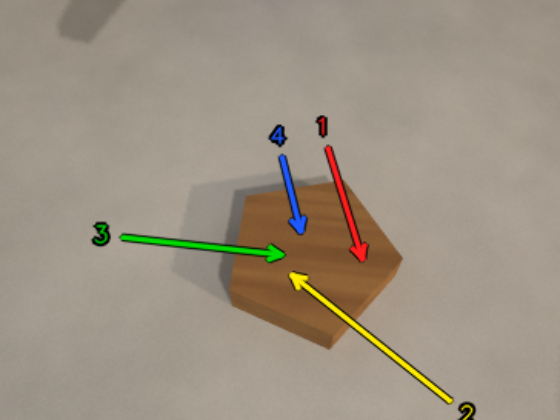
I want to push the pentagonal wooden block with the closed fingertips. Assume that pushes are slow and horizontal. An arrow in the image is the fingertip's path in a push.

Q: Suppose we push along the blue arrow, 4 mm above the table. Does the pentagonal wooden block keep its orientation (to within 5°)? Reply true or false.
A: true
